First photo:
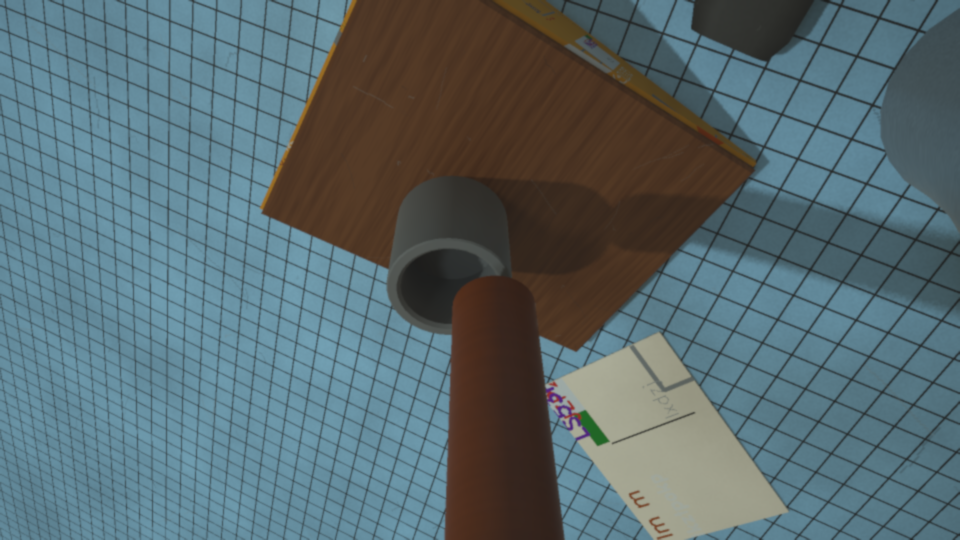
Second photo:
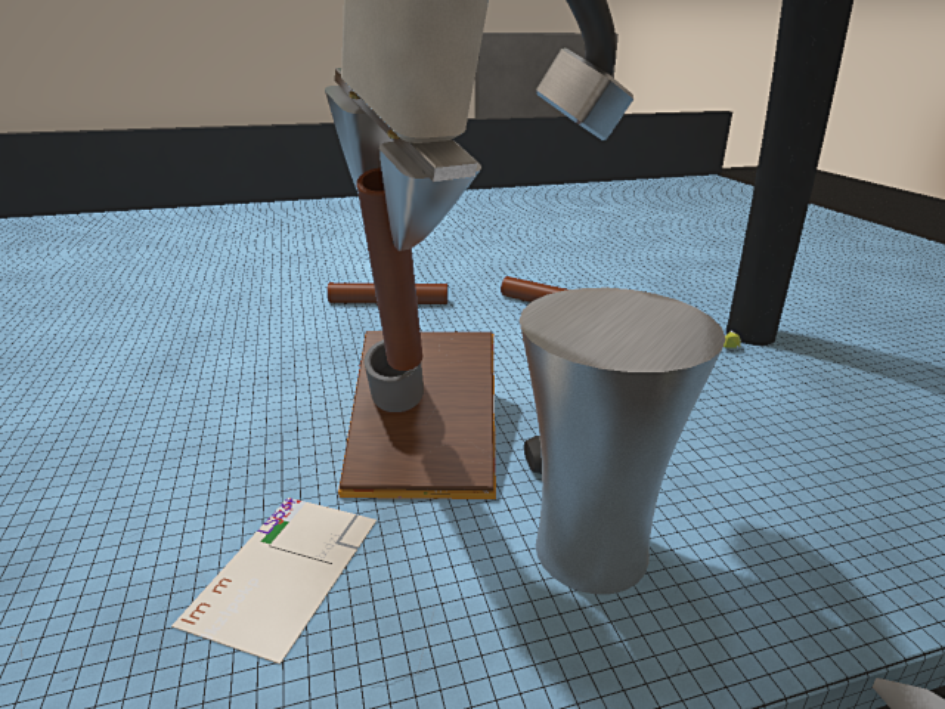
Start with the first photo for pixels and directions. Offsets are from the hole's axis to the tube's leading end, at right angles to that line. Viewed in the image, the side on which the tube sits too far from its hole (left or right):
Right

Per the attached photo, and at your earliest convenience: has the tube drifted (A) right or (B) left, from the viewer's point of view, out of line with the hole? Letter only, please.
A

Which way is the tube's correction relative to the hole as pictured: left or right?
Left

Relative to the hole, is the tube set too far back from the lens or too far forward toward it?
Too far forward toward the lens, 4 mm.

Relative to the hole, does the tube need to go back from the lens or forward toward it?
Back from the lens, 4 mm.
